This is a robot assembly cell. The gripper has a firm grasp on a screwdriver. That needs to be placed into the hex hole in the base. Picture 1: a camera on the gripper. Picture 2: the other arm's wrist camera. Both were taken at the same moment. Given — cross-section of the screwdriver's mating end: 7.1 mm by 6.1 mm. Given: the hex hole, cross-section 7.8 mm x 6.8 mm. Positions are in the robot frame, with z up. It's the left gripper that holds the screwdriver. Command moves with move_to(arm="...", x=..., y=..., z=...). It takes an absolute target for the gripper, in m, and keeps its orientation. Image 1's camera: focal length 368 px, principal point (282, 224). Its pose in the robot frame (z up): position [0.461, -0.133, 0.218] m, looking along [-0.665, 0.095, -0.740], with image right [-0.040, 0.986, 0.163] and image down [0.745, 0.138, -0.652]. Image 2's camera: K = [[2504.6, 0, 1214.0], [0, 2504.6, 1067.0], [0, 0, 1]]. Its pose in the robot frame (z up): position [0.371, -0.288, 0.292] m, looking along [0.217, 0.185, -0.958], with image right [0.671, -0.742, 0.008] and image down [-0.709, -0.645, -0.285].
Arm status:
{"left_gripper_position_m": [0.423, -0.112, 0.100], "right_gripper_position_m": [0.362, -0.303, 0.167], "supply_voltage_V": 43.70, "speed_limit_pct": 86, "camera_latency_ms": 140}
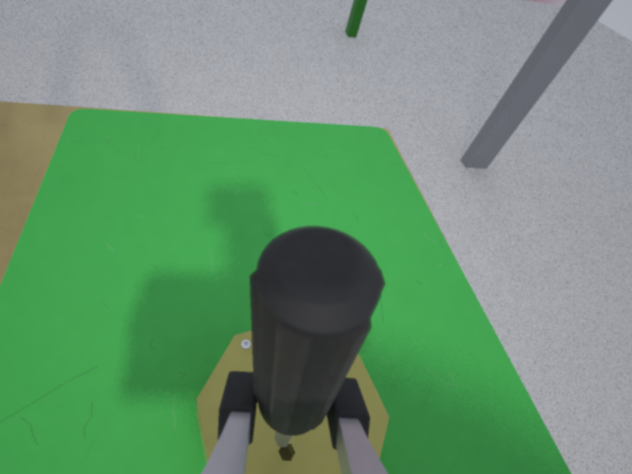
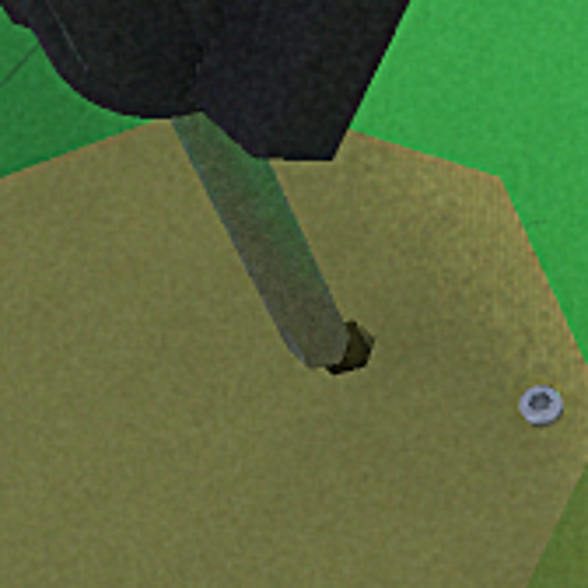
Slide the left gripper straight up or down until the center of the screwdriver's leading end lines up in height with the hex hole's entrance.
move_to(arm="left", x=0.423, y=-0.112, z=0.092)
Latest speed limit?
86%
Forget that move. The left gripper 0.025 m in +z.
move_to(arm="left", x=0.423, y=-0.112, z=0.125)
